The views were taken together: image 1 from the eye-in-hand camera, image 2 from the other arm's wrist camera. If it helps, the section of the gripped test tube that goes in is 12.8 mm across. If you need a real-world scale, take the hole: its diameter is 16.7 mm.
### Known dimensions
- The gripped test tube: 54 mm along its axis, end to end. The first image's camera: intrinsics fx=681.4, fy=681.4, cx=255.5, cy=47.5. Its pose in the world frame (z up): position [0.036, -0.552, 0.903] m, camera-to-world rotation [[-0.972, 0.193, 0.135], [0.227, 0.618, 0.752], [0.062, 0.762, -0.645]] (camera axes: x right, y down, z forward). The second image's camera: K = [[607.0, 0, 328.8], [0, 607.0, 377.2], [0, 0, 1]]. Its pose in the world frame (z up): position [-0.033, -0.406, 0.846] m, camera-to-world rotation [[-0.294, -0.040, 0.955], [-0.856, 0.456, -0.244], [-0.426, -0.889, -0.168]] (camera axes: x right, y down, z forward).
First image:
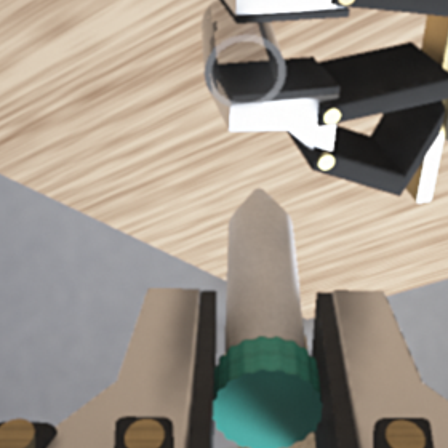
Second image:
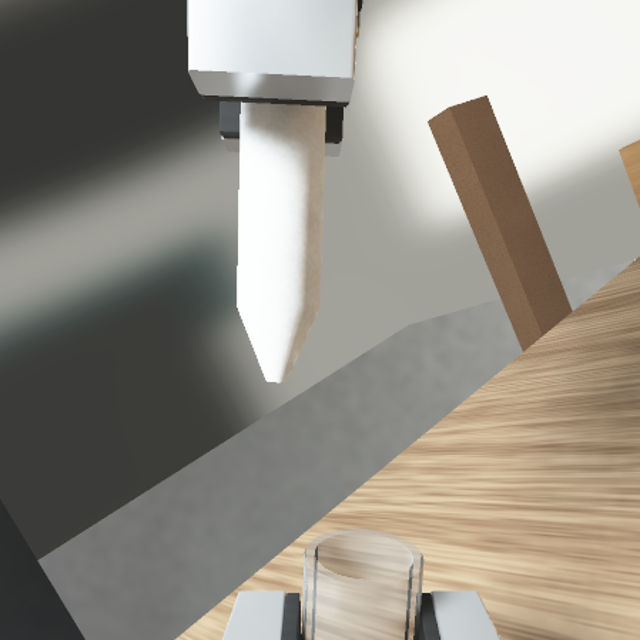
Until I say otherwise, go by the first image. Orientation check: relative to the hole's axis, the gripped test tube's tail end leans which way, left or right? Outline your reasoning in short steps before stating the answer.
Tip at (258, 194)
50 mm back along its center line: (266, 390)
If it were straight, that would be at (293, 388)
The difference has a component of 26.6 px left
At about 6.78 px/mm, that's 26.6 / 6.78 = 3.9 mm
Its tail end leans asin(3.9 / 50) = 4° that way, so its tip points right
Answer: Left
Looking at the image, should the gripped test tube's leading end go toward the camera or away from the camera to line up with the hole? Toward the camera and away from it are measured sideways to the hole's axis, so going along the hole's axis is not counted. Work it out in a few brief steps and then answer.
The first image: tip at (258, 194), hole at (245, 72)
The second image: tip at (276, 381), hole at (363, 554)
Let g be the gap along the axis, d the offset away from the first image's camera, and s the offset to the right in the first image
s ≈ -2.1 mm
In the first image it looks 26.3 mm out along the axis: 0.42 g + 0.91 d + 0.01 s = 26.3
In the second image it looks 25.3 mm out along the axis: 0.89 g - 0.13 d - 0.43 s = 25.3
Solving: g = 29.6 mm, d = 15.2 mm
Answer: Toward
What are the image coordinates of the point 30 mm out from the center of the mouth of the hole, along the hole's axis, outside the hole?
(257, 132)
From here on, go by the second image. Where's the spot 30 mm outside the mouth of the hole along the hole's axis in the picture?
(373, 380)
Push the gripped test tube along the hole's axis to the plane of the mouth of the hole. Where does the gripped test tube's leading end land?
(272, 554)
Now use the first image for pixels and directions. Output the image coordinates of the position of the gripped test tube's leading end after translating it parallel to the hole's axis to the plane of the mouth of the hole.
(247, 128)
